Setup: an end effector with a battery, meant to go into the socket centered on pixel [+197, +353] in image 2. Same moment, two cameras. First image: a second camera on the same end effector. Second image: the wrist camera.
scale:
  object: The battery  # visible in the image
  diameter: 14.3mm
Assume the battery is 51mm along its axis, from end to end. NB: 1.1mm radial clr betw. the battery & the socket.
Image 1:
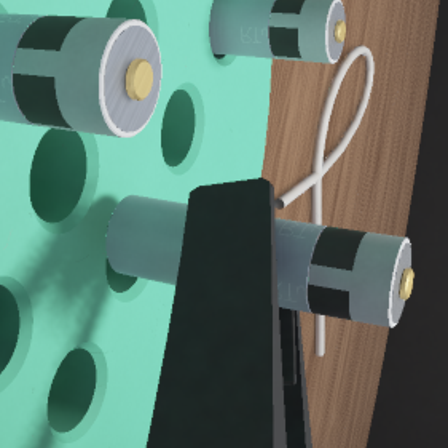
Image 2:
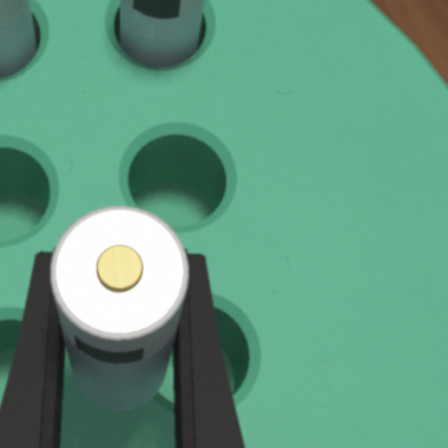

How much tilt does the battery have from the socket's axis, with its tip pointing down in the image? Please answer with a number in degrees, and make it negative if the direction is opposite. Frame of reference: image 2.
0

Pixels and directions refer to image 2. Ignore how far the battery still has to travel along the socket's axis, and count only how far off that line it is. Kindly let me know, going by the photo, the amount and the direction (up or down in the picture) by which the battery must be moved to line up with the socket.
Up, 2.3 mm

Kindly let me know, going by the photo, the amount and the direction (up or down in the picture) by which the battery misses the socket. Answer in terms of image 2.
Down, 2.3 mm

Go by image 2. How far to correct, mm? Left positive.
-12.1 mm

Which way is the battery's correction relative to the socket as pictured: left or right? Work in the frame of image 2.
Right
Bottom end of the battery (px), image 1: (126, 233)
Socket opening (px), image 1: (133, 253)
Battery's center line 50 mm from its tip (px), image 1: (402, 283)
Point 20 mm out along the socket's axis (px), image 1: (226, 272)
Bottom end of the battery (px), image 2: (119, 362)
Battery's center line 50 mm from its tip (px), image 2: (119, 270)
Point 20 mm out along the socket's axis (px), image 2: (208, 324)
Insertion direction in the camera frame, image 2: [-0.03, 0.38, 0.93]
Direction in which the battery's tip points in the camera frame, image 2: [-0.03, 0.38, 0.92]
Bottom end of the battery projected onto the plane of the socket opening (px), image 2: (119, 367)
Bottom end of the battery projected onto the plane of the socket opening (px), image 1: (105, 229)

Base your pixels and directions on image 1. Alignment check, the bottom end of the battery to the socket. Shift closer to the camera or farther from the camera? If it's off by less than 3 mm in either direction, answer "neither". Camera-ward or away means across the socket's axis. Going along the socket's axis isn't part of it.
Farther

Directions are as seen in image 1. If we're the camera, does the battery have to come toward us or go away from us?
away from us
